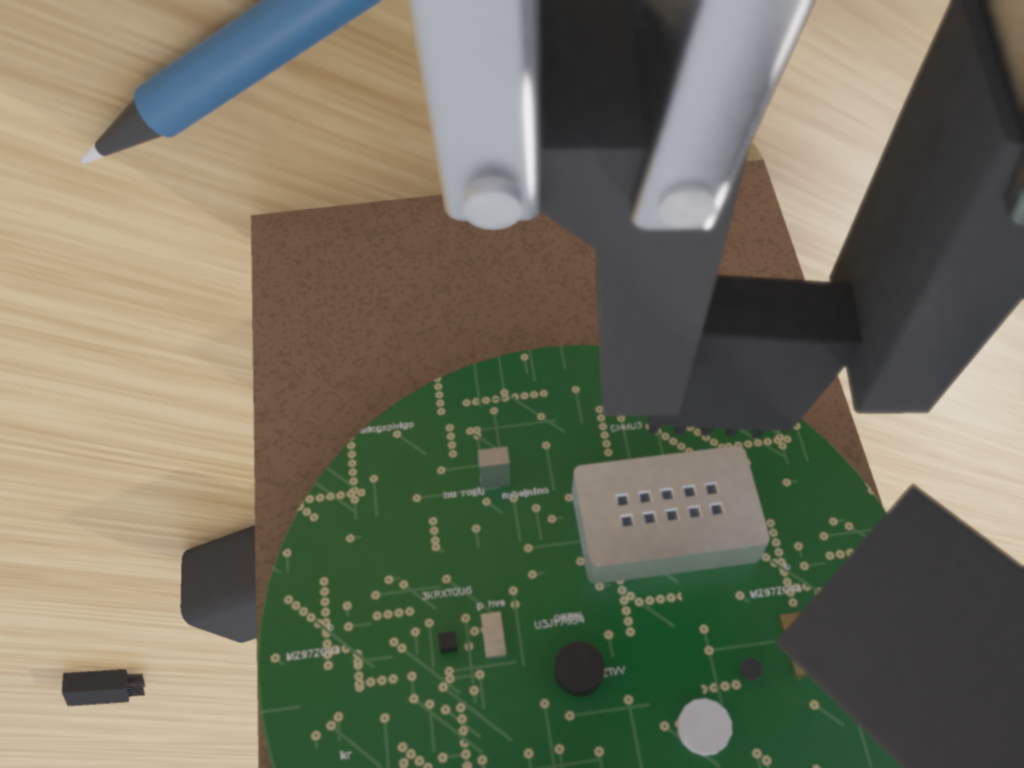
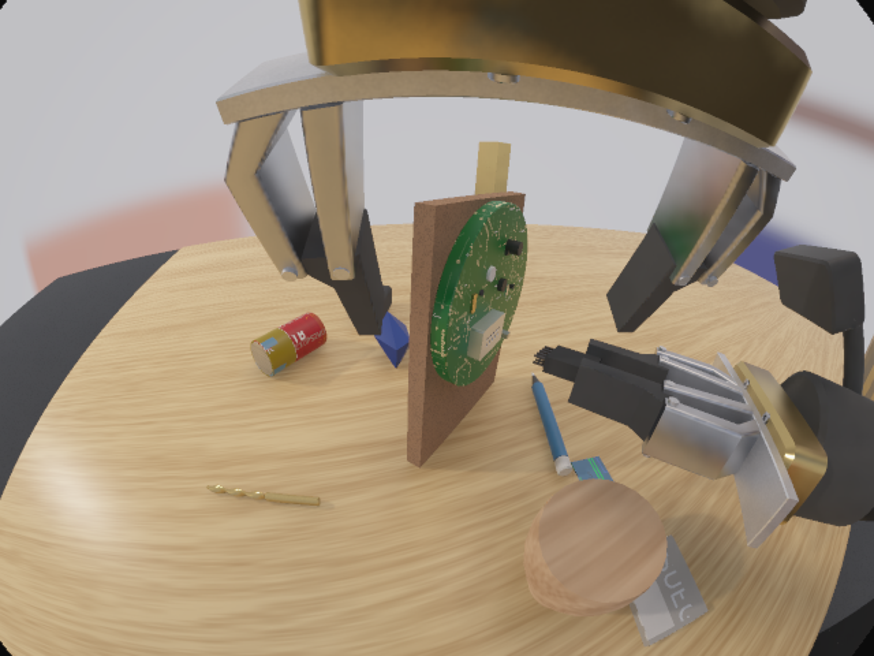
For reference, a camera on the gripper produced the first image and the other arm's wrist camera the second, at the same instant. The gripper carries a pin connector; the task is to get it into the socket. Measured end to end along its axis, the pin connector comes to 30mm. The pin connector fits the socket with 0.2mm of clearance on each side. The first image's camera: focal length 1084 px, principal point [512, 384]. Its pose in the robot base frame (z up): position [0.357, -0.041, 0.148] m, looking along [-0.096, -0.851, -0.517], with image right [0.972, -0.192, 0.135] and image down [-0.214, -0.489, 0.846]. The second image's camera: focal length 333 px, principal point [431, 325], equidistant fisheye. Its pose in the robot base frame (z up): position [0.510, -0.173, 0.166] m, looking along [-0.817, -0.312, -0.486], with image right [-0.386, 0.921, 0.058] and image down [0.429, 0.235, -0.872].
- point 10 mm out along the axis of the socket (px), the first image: [677, 475]
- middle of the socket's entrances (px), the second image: [492, 336]

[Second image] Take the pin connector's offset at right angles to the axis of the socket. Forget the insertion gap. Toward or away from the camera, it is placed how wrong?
Too much toward the camera
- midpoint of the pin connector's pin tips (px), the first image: [703, 420]
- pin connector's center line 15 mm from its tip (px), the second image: [567, 363]
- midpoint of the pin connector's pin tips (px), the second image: [539, 354]
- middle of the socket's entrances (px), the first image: [669, 504]

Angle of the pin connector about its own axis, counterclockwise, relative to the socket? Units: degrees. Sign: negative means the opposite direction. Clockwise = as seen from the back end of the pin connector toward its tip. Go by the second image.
-7

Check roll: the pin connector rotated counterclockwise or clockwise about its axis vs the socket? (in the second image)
clockwise

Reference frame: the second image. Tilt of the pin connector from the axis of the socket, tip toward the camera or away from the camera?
away
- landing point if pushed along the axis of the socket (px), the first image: [678, 503]
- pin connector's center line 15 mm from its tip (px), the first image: [736, 369]
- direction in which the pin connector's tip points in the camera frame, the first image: [-0.11, 0.44, 0.89]
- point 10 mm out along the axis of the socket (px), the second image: [510, 342]
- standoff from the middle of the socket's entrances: 26 mm
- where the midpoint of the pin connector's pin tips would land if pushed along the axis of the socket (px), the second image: [491, 337]

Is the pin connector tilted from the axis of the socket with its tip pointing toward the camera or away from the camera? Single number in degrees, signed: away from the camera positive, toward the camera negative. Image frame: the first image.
3

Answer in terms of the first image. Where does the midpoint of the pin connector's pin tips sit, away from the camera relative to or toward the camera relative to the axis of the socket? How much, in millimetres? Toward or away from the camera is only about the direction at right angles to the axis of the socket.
1 mm away

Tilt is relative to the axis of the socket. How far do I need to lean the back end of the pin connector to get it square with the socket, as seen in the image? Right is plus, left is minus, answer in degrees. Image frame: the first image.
-8°

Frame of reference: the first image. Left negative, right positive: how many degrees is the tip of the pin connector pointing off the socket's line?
-8°

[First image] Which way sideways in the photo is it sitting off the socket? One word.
right

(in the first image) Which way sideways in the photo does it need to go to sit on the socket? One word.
left
